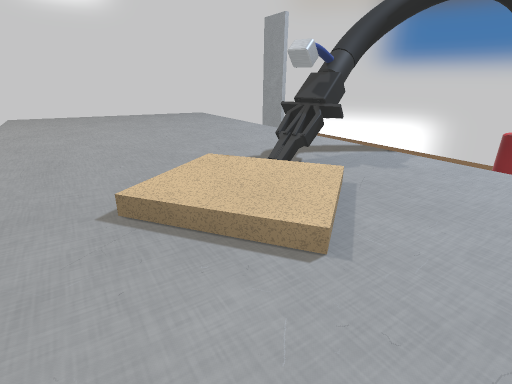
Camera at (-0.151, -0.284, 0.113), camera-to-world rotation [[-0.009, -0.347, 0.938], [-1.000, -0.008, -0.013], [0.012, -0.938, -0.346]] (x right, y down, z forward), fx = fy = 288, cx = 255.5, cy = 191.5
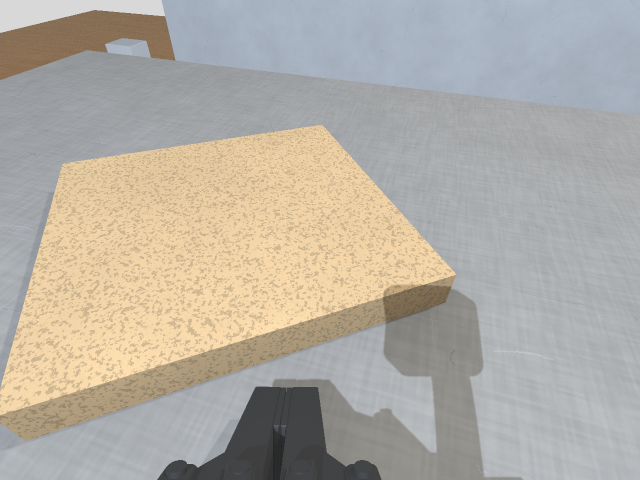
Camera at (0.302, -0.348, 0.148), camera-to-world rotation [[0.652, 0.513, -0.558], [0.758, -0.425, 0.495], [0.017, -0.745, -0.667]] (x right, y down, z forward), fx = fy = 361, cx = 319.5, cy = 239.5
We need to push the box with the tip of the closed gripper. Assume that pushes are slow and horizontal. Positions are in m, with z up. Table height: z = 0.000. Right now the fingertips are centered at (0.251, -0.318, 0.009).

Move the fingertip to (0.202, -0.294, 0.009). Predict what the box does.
It slides along with almost no turn.
